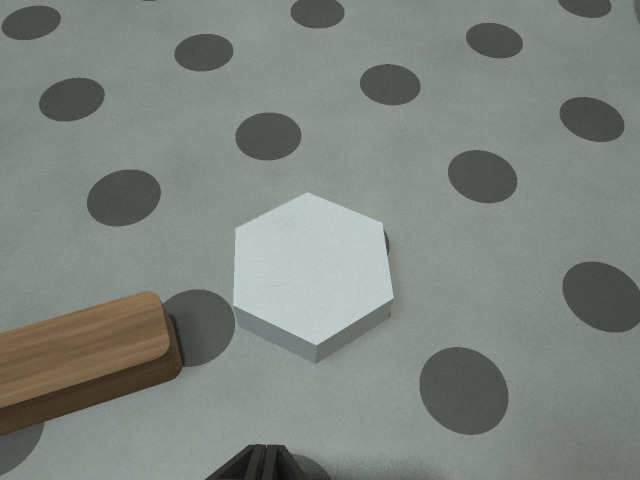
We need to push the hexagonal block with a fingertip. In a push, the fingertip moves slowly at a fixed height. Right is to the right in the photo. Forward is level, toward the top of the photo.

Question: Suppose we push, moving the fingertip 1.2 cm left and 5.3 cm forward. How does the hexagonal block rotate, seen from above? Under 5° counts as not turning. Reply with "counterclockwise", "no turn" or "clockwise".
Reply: clockwise
